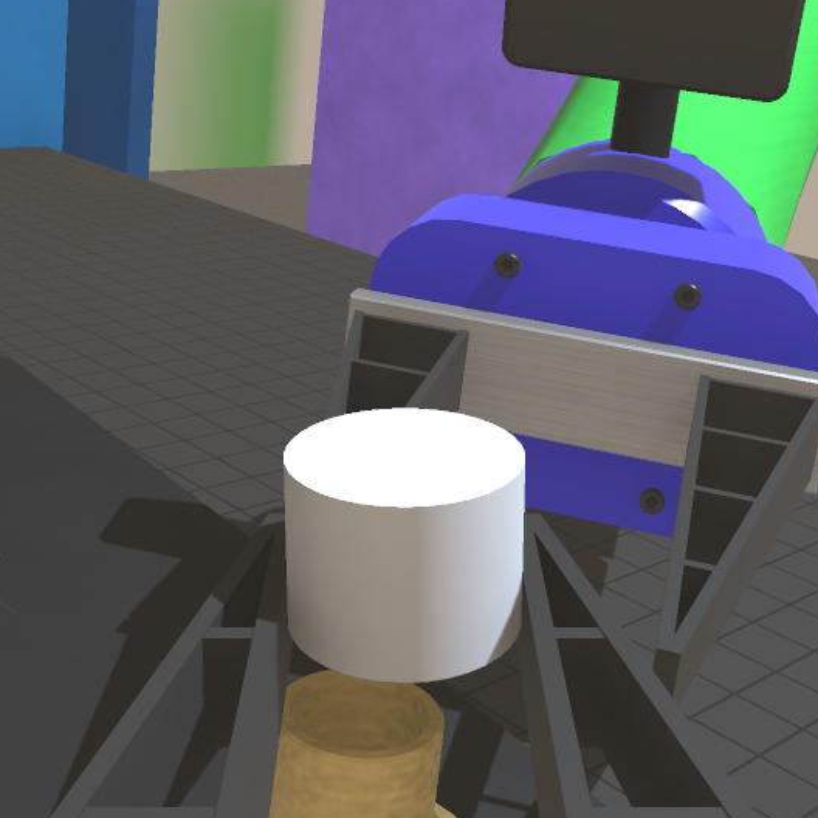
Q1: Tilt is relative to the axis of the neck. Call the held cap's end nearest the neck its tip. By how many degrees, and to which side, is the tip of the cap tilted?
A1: 5° to the right
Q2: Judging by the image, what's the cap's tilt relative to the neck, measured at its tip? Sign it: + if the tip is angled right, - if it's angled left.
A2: 5°
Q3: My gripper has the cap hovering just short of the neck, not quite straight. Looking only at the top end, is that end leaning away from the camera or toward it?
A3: Toward the camera.
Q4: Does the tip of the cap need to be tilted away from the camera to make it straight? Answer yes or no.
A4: no
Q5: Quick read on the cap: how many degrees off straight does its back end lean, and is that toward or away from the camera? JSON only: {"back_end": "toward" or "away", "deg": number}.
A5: {"back_end": "toward", "deg": 3}
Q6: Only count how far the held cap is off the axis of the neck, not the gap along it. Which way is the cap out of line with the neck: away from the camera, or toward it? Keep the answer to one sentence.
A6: It is out of line away from the camera.
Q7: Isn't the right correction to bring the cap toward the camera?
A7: Yes
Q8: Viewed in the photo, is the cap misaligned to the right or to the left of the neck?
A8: Right
